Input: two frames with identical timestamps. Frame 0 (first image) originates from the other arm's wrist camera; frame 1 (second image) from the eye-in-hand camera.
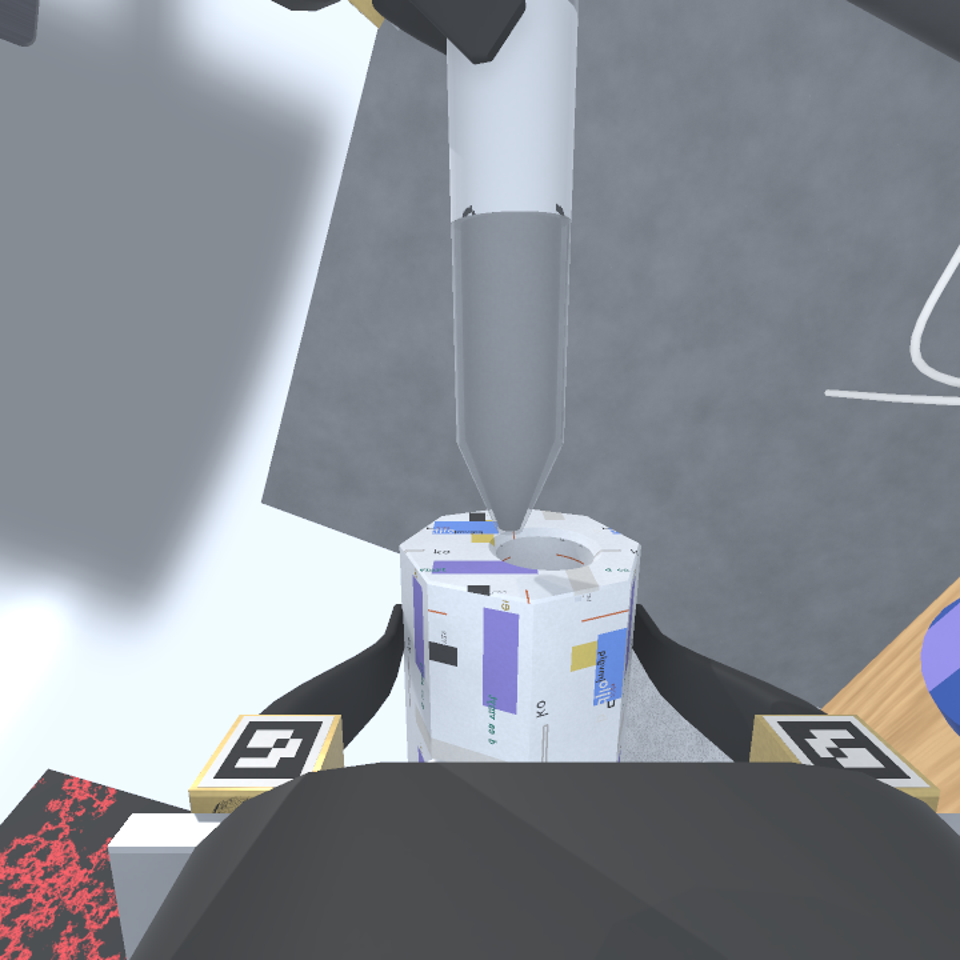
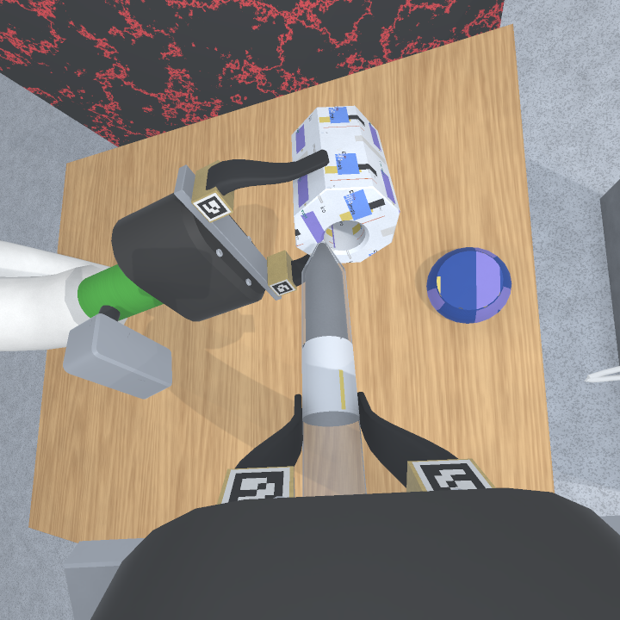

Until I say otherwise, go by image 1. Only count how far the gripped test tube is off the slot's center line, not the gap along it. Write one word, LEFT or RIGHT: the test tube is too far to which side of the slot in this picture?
LEFT
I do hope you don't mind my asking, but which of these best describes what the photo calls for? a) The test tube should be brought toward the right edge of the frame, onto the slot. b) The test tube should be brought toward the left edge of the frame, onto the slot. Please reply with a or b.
a
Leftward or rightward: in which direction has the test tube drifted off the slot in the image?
Leftward
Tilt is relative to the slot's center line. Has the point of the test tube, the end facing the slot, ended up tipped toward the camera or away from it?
Away from it
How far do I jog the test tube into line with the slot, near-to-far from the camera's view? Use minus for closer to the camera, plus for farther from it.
+12.5 mm
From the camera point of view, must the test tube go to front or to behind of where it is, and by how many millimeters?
To behind, 12.5 mm
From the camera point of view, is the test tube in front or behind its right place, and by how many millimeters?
In front, 12.5 mm
